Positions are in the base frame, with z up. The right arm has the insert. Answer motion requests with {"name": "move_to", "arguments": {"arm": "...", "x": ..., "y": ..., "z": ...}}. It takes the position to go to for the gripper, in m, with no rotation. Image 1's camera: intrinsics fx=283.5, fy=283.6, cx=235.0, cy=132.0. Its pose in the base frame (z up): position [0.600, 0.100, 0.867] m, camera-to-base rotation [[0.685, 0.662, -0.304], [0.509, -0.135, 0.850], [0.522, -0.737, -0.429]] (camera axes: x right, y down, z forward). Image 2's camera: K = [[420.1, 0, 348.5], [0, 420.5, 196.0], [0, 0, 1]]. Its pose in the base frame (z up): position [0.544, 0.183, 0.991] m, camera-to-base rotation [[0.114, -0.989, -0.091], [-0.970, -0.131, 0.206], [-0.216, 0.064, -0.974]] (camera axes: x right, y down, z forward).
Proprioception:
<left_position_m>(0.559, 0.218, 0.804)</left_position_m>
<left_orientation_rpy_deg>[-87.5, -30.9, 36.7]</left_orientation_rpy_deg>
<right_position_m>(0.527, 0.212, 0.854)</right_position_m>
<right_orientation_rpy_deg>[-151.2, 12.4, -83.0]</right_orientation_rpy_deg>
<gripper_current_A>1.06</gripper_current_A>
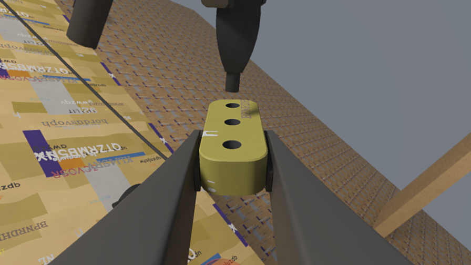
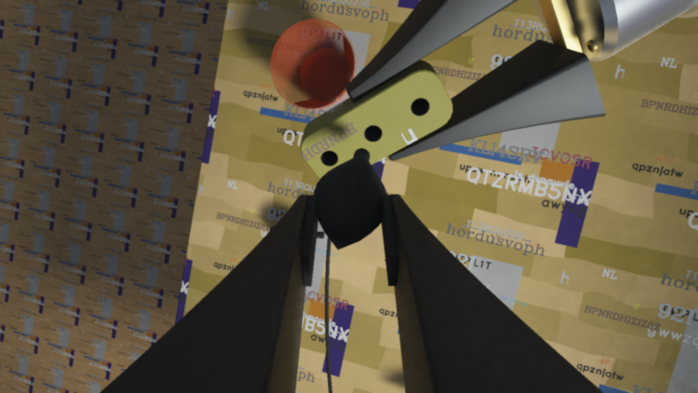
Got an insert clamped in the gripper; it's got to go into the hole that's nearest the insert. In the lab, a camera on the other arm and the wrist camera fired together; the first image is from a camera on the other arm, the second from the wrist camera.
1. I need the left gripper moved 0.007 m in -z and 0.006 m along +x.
{"name": "move_to", "arguments": {"arm": "left", "x": 0.565, "y": 0.218, "z": 0.797}}
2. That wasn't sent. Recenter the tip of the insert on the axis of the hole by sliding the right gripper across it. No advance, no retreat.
{"name": "move_to", "arguments": {"arm": "right", "x": 0.531, "y": 0.207, "z": 0.855}}
